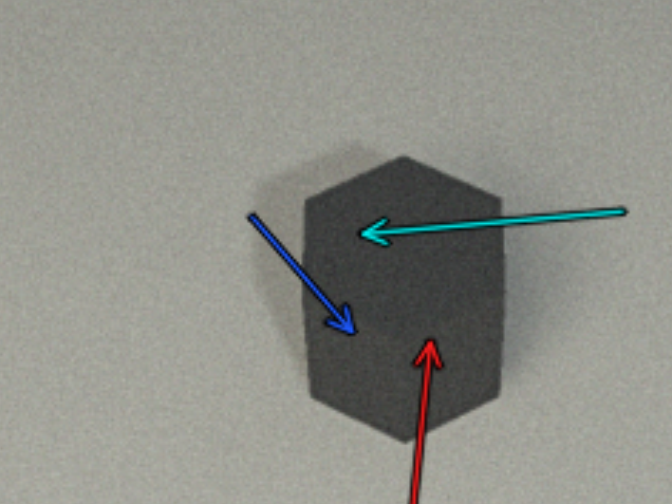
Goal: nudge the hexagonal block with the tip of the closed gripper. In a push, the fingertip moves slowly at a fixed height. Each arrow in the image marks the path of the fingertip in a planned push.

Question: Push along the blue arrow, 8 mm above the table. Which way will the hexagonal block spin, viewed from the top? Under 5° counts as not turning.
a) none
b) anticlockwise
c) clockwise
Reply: b
